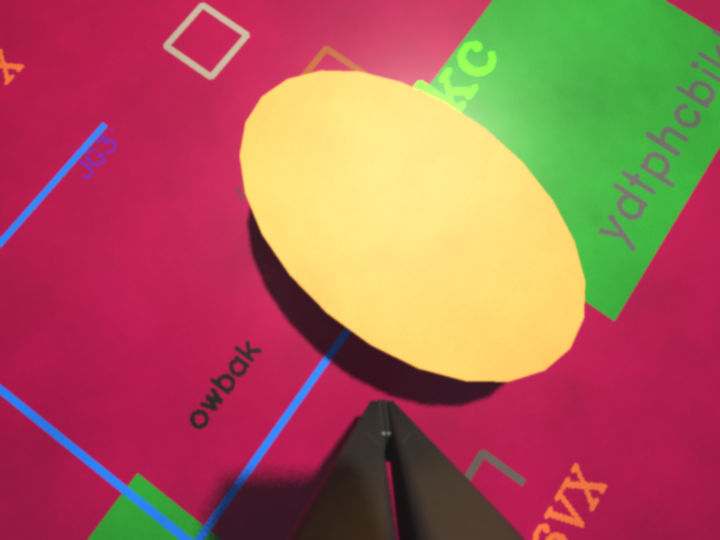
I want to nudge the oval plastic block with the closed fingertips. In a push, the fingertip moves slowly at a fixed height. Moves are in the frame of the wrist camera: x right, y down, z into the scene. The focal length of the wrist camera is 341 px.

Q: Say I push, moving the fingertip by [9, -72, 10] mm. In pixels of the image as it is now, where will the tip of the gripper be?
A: [402, 216]

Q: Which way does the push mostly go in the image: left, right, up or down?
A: up

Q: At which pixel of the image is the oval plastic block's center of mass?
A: [402, 230]

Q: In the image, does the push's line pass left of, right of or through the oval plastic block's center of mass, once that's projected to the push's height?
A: Through it

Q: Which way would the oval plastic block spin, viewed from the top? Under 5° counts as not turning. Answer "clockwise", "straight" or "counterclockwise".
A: straight
